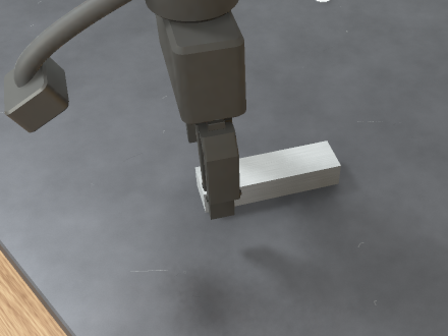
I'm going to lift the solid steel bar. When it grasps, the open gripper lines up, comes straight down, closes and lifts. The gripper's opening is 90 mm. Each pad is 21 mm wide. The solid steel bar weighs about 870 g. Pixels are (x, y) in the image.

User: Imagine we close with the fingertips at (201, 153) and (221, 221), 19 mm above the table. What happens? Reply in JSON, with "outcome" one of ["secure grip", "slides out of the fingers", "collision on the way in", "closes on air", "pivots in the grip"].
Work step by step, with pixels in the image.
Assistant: Way in: clear.
The fingers overlap it by 5 mm from their tips.
Width at the pads: 36 mm
Once gripped, the pads press on it head-on.
Weight: about 870 g
Center of mass: (268, 175), 56 mm horizontally from the middle of where it's gripped
That's more twist than the pads can resist.
Answer: {"outcome": "pivots in the grip"}
